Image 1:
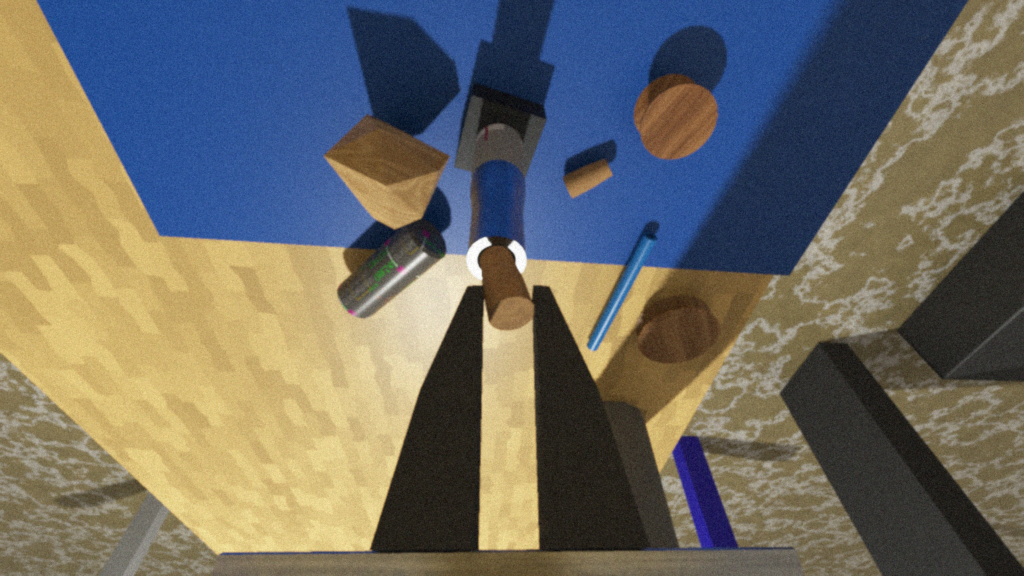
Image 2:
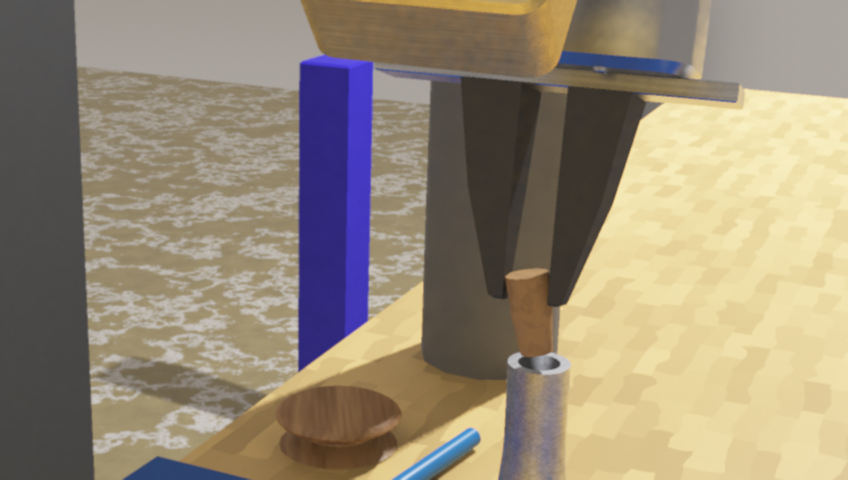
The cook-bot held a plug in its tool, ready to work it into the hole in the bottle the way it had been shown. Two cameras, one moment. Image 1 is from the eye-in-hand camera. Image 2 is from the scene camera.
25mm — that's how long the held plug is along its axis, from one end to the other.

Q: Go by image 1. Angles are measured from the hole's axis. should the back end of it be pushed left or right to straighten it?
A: left
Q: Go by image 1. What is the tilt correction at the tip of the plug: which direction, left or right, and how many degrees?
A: Right, 11°
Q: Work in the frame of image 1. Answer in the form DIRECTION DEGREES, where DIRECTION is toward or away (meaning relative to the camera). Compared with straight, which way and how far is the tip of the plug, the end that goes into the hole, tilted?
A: toward 3
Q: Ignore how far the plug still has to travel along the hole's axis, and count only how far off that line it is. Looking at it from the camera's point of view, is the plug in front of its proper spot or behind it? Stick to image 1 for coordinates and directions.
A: front
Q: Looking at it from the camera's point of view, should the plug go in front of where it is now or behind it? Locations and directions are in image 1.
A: behind
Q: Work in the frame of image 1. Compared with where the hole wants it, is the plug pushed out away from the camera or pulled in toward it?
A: Pulled in
